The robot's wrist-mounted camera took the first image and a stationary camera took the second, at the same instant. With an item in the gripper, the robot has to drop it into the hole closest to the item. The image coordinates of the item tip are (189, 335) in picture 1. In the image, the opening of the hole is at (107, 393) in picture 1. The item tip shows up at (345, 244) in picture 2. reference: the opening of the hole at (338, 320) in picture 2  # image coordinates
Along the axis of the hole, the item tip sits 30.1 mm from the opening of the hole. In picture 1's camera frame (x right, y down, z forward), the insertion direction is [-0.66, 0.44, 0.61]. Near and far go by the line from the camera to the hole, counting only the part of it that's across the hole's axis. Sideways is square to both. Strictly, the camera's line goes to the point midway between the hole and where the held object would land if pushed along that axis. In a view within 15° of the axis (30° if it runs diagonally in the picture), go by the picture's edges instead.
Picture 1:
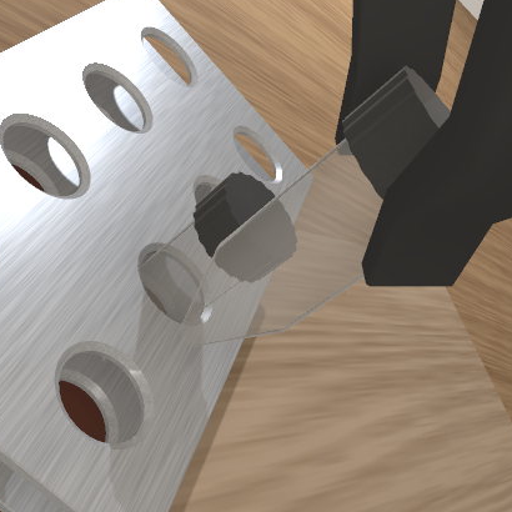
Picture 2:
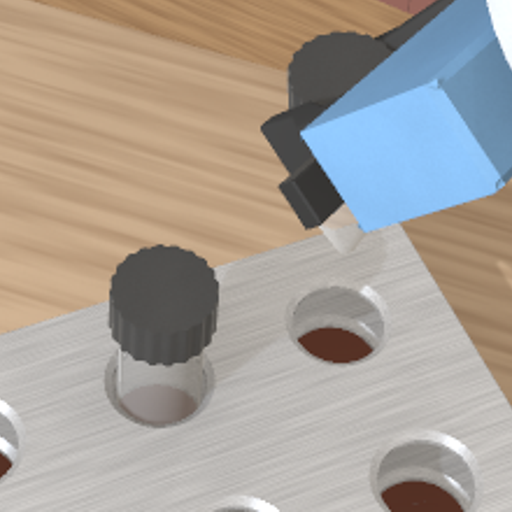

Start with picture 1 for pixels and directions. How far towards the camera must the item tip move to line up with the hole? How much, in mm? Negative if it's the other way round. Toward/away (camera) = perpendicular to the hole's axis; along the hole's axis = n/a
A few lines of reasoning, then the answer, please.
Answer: Picture 1: tip at (189, 335), hole at (107, 393)
Picture 2: tip at (345, 244), hole at (338, 320)
Let g be the gap along the axis, d the offset away from picture 1's camera, and s the offset downward in picture 1
s ≈ 0.1 mm
In picture 1 it looks 21.1 mm out along the axis: 0.68 g + 0.73 d = 21.1
In picture 2 it looks -0.6 mm across the axis (right is positive): -0.97 d - 0.25 s = -0.6
Solving: g = 30.4 mm, d = 0.6 mm
Final answer: 0.6
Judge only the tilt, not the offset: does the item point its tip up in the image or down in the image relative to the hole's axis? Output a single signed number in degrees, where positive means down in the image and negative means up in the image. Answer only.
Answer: 1
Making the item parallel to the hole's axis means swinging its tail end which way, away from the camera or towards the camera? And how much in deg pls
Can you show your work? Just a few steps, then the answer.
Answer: Tip at (189, 335)
50 mm back along its center line: (382, 188)
If it were straight, that would be at (380, 199)
The difference has a component of 9.3 px away from the camera
At about 1.99 px/mm, that's 9.3 / 1.99 = 4.7 mm
Its tail end leans asin(4.7 / 50) = 5° that way, so its tip points towards the camera
Final answer: towards, 5°
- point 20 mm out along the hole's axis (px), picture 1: (158, 357)
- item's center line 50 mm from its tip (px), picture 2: (344, 113)
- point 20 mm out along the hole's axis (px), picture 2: (344, 270)
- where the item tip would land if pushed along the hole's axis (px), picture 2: (336, 320)
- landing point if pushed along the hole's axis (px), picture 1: (108, 393)
